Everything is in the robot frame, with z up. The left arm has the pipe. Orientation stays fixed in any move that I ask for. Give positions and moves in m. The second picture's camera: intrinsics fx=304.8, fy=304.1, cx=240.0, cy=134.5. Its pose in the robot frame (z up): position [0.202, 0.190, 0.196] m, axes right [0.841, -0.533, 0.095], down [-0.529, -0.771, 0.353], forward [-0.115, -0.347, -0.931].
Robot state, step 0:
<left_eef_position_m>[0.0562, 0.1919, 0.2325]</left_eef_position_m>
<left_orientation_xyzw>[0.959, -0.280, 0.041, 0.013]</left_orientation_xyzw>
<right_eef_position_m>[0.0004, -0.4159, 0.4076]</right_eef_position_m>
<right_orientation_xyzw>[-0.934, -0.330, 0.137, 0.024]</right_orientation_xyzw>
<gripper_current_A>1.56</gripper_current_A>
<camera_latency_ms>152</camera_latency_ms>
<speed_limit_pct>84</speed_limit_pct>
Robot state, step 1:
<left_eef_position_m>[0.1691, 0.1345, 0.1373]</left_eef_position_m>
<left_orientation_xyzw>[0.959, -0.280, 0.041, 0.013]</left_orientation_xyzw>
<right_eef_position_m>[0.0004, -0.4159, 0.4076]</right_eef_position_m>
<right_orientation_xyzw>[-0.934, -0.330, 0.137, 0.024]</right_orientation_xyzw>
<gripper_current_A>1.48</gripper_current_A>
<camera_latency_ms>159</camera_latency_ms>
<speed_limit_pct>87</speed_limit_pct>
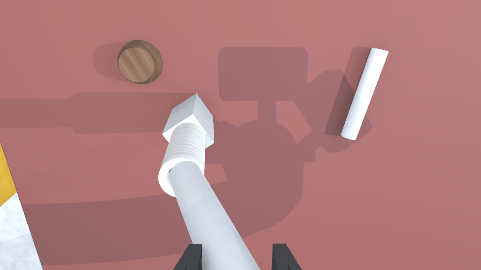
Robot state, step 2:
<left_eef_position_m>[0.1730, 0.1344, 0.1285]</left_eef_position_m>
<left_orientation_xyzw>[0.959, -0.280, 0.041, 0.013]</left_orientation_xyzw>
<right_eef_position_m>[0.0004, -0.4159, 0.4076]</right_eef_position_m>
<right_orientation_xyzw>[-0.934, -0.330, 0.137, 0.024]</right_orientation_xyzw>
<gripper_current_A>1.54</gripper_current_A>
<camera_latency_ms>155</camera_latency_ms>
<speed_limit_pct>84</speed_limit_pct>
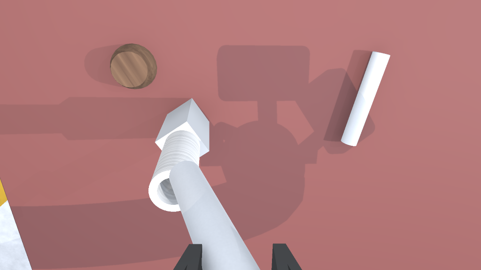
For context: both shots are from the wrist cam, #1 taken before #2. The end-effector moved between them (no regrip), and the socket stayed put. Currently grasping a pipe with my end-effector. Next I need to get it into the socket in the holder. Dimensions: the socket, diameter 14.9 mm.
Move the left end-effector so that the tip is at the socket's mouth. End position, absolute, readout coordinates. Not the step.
[0.1590, 0.1262, 0.1174]
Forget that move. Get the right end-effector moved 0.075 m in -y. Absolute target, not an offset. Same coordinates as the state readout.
[0.0004, -0.4909, 0.4076]
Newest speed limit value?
84%
